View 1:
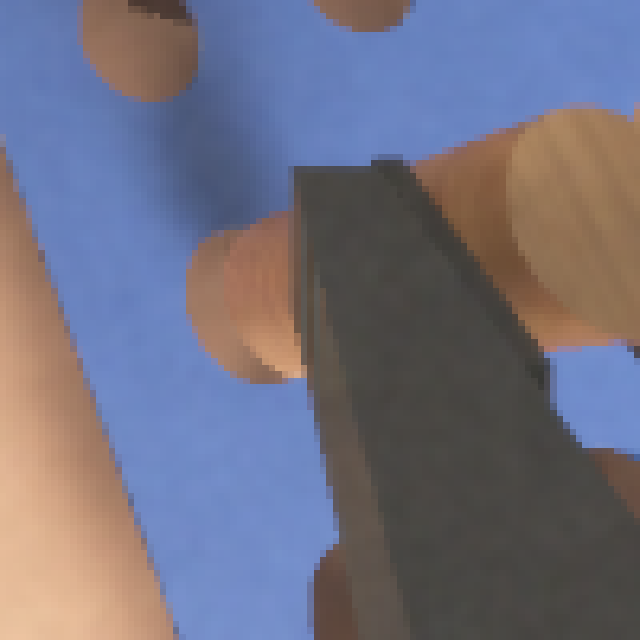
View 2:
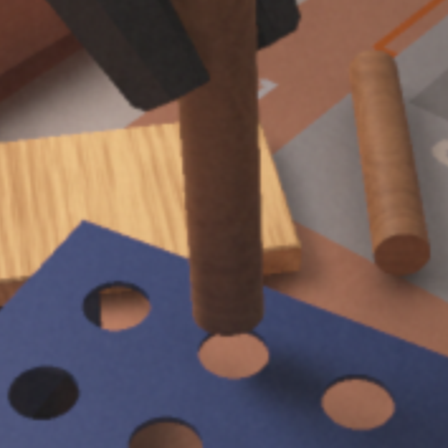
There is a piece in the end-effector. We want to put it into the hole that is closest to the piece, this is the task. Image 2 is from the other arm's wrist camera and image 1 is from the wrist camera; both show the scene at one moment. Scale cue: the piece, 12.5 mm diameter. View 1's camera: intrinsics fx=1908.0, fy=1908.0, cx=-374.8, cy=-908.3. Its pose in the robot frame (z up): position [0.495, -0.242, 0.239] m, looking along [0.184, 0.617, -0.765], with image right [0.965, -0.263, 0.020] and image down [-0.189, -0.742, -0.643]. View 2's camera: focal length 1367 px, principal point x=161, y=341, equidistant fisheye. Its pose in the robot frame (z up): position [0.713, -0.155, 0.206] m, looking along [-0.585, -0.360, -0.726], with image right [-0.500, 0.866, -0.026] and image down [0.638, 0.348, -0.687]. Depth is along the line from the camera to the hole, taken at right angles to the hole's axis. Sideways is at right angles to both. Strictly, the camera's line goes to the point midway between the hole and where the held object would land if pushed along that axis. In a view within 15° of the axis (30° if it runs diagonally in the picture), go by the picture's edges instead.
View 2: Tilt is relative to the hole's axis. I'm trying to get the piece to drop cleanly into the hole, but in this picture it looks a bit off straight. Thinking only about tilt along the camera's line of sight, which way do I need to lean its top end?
Toward the camera

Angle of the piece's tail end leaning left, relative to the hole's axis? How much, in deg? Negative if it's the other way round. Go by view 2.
2.5
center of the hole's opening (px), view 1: x=252, y=304
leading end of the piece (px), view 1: x=293, y=295
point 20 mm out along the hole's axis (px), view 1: x=314, y=268
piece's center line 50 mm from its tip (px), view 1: x=498, y=246
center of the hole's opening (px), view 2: x=233, y=351
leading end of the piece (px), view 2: x=228, y=312
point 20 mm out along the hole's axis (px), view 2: x=235, y=271
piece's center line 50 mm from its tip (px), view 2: x=216, y=65
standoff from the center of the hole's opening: 10.2 mm
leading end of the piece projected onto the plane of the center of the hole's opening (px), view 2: x=227, y=352
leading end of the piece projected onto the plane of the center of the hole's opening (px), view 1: x=262, y=312

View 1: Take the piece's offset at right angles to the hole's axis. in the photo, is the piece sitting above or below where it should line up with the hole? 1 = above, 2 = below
2

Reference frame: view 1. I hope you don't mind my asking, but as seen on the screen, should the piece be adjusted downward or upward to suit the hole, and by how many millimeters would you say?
Upward, 0.9 mm
